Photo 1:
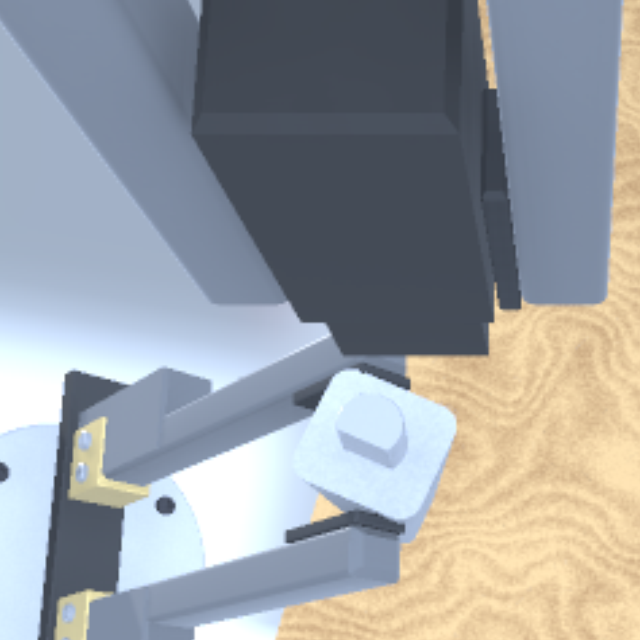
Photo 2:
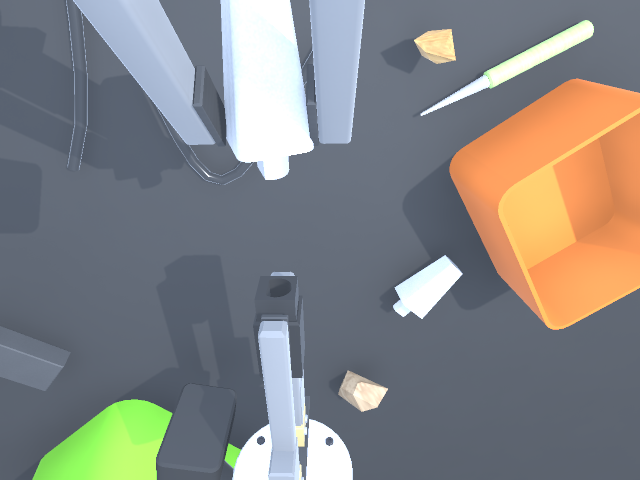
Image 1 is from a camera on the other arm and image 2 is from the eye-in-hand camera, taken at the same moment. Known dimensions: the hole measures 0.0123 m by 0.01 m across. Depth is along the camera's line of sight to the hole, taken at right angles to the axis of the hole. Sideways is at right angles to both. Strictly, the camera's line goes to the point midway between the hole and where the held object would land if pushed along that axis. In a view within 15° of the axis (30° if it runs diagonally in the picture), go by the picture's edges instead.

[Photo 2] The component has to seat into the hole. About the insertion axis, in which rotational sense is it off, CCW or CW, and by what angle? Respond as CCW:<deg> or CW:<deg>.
CCW:23

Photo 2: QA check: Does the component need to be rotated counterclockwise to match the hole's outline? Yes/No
No

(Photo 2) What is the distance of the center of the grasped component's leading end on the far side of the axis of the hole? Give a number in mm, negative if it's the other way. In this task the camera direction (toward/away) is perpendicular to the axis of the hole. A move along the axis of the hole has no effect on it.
-16.3

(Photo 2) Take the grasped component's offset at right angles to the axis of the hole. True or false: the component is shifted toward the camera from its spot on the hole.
True

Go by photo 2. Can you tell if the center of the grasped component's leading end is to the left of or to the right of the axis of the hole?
right

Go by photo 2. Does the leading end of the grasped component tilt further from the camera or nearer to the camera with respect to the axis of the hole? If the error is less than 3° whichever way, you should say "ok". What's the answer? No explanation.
further

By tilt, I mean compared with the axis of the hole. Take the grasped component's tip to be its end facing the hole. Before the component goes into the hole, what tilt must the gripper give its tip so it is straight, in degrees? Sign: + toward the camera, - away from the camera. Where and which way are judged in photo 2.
+5°

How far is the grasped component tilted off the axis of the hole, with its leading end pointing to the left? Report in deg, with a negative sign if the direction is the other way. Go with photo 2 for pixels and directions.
-1
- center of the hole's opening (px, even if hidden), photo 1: [417, 288]
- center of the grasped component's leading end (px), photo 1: [370, 424]
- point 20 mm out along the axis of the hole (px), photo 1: [440, 360]
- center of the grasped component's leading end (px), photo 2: [271, 172]
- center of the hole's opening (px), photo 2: [276, 287]
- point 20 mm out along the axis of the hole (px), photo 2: [273, 245]
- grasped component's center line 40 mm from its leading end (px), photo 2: [256, 21]
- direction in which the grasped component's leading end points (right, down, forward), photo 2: [0.02, 0.80, 0.59]
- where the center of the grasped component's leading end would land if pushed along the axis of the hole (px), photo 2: [283, 314]
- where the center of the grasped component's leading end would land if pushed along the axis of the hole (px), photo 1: [274, 253]

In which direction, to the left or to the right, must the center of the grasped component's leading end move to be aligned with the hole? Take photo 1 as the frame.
right

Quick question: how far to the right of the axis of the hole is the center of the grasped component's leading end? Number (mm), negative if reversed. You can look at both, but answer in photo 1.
-12.8
